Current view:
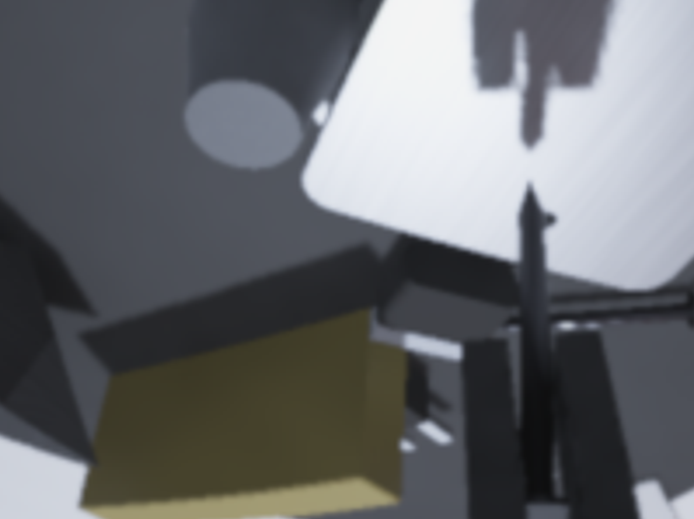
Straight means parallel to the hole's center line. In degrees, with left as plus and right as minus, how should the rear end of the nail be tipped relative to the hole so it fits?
-3°

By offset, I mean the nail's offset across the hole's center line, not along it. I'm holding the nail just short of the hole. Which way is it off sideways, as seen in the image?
Left.

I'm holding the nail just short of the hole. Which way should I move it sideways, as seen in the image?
Right.

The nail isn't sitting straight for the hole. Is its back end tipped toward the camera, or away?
Away

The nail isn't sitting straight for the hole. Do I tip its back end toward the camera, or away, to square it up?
Toward

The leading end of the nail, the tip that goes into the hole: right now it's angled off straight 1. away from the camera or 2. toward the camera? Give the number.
2

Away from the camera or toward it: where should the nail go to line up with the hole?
Away from it
